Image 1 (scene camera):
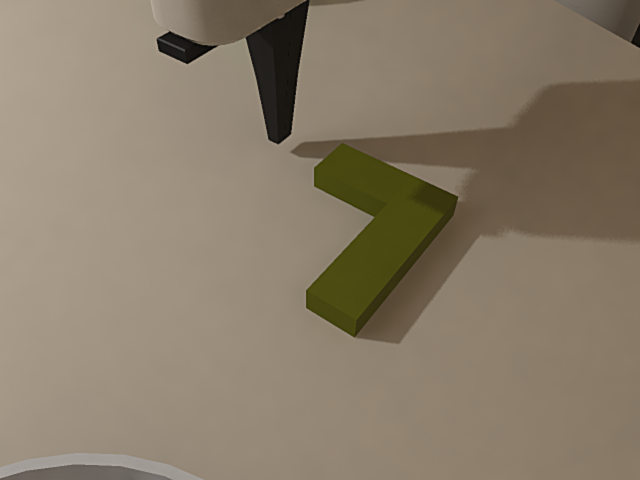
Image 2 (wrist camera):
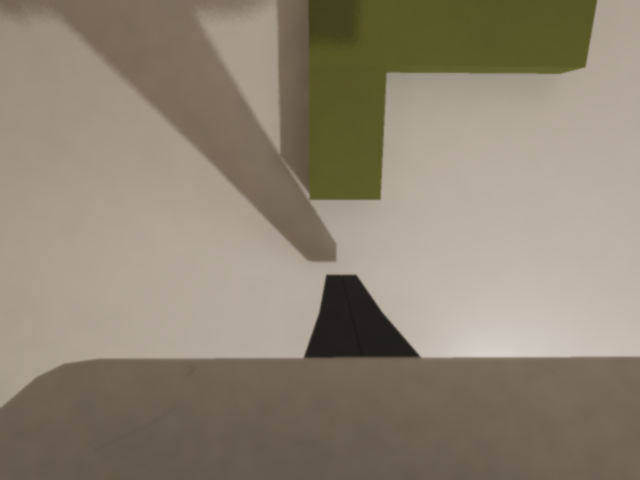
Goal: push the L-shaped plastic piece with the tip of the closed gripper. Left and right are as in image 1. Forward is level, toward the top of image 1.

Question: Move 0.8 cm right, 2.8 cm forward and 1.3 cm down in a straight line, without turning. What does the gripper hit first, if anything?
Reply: The table
